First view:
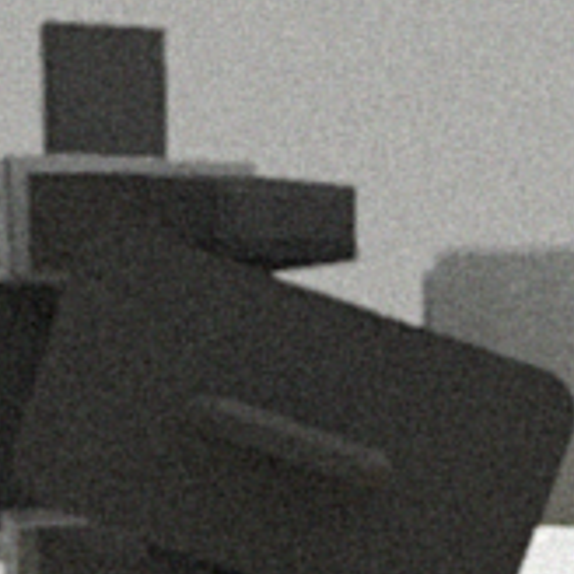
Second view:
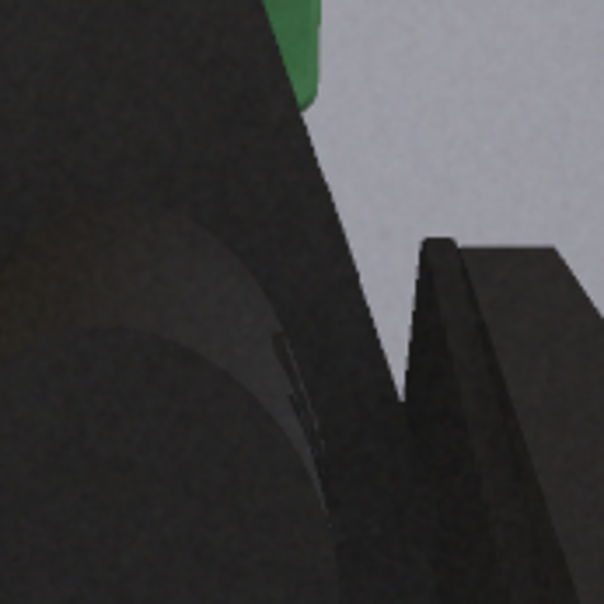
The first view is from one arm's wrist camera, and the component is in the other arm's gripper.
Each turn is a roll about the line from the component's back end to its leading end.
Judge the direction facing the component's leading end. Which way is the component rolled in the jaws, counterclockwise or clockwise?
Clockwise
